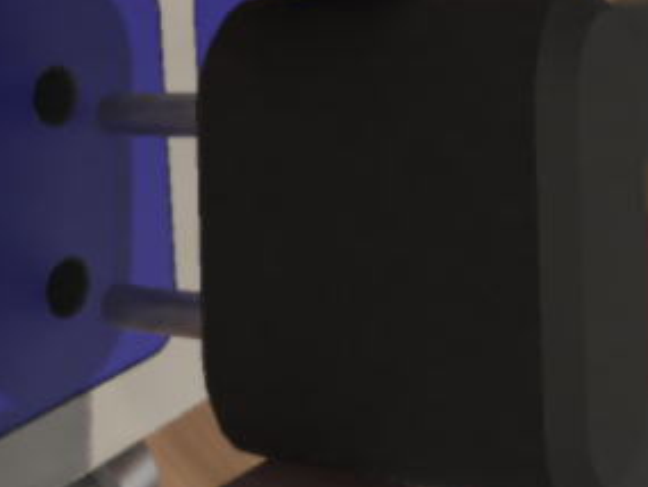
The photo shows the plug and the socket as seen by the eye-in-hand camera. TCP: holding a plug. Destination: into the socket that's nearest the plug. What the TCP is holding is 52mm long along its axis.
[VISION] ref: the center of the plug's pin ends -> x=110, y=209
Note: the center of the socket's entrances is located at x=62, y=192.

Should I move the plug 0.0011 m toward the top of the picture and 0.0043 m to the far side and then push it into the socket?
No. That move goes the wrong way. Twist the plug 5.3° counterclockwise, as seen from its rear end. Shift the plug 0.0011 m toward the top of the picture and 0.0043 m to the near side. Then push it straight in.
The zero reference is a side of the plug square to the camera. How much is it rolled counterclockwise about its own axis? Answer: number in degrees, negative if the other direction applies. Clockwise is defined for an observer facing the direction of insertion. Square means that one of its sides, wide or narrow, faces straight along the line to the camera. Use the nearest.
10.8
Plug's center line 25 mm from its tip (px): x=323, y=224
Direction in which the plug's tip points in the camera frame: [-0.87, 0.03, 0.50]
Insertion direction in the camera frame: [-0.87, 0.00, 0.49]
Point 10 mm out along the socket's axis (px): x=141, y=200
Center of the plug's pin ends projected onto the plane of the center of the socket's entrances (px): x=90, y=206
